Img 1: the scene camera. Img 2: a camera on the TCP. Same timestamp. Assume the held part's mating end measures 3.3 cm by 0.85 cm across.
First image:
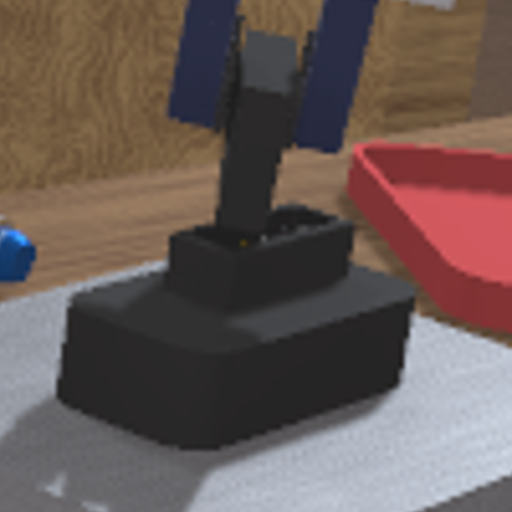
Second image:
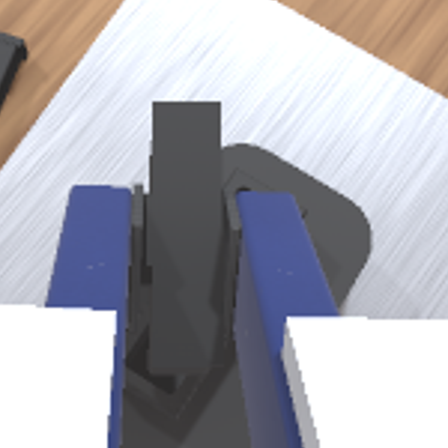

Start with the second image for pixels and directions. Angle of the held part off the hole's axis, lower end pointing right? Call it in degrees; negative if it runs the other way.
-3

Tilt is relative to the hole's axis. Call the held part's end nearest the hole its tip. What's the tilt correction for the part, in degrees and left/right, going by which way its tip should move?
3° right

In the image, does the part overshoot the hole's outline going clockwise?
No.

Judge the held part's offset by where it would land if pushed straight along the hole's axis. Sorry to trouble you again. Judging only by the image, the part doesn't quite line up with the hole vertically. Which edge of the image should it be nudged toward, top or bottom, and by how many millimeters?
Bottom, 3.0 mm

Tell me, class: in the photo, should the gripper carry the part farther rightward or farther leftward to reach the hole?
It should carry it farther rightward.

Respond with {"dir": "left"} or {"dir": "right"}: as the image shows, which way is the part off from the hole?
{"dir": "left"}

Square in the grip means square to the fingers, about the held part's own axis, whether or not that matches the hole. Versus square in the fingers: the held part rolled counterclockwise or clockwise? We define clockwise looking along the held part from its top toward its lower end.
counterclockwise

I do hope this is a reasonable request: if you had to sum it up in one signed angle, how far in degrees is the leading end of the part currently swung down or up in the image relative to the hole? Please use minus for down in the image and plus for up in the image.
+3°

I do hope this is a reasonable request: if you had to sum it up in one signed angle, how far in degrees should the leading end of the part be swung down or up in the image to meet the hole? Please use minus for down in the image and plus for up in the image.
-3°
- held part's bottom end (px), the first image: x=241, y=199
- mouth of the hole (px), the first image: x=265, y=226
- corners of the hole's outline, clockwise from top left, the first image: x=187, y=233, x=296, y=205, x=340, y=220, x=232, y=249
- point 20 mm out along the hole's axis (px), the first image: x=283, y=114
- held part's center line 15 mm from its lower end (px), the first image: x=259, y=118
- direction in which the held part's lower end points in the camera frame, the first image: [-0.16, 0.95, 0.28]
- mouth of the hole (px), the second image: x=207, y=288
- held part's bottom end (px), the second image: x=177, y=265
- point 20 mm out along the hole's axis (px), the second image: x=212, y=257
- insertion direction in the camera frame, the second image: [0.08, 0.39, 0.92]
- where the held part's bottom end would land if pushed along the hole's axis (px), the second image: x=177, y=270
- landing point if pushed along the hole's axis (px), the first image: x=238, y=217
